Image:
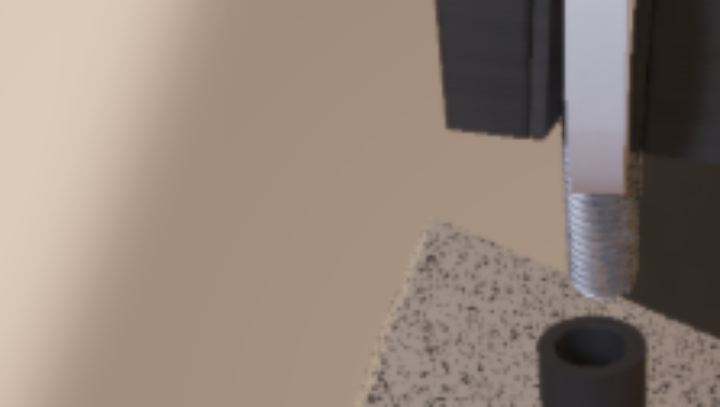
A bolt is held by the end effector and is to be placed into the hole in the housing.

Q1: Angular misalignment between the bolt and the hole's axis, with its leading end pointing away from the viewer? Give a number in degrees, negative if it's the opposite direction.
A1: 18.4
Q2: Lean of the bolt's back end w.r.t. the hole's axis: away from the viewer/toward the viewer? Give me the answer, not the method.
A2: Toward
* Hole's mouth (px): [591, 344]
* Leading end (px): [602, 274]
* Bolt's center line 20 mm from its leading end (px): [601, 138]
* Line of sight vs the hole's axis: 56.1 deg
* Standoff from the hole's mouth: 0.88 cm
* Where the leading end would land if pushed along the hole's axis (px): [603, 340]
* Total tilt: 18.4 deg
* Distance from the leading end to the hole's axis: 0.16 cm
